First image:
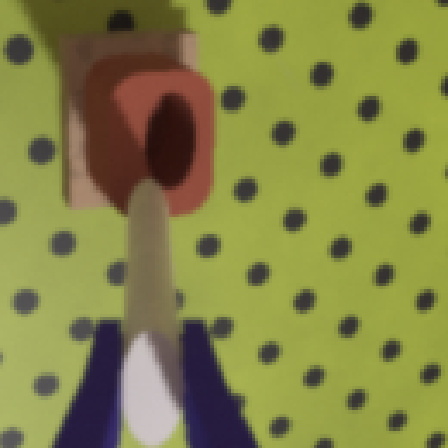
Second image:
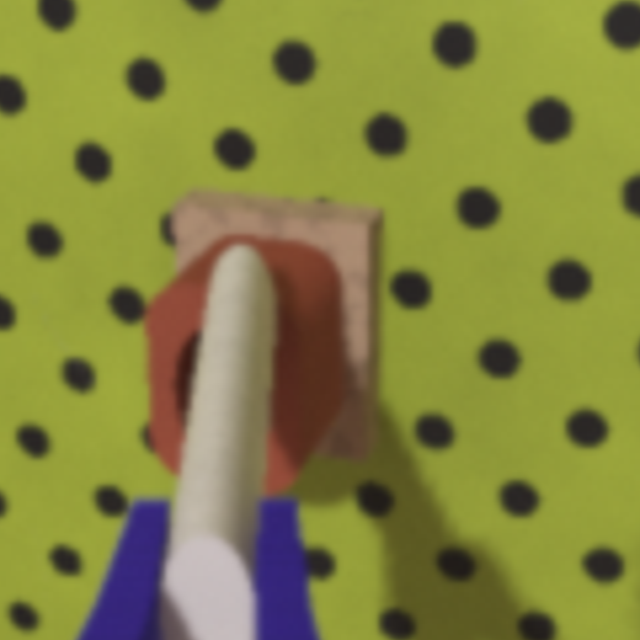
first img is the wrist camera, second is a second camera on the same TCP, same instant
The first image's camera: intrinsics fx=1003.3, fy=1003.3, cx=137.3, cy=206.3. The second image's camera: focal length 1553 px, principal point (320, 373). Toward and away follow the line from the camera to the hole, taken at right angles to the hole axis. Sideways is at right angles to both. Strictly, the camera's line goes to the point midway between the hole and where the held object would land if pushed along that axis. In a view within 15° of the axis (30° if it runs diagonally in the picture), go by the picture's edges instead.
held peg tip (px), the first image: (147, 221)
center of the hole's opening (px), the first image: (171, 141)
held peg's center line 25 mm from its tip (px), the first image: (148, 257)
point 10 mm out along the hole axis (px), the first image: (184, 151)
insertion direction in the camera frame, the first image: [-0.30, -0.32, 0.90]
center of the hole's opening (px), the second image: (212, 396)
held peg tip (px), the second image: (242, 309)
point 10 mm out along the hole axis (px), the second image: (191, 420)
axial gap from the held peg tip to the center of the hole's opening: 5.1 mm
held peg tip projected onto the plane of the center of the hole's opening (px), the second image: (252, 298)
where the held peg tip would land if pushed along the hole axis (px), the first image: (142, 215)
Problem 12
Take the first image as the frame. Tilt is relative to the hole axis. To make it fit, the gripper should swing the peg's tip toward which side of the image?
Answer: Left
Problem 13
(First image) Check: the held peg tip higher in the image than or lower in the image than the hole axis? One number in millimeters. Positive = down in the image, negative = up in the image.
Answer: 20.0
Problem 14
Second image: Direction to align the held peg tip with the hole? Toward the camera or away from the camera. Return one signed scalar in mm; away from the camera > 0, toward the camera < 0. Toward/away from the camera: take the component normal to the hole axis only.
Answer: 20.7
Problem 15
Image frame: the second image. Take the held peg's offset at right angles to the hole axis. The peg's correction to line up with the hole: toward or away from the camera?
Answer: Away
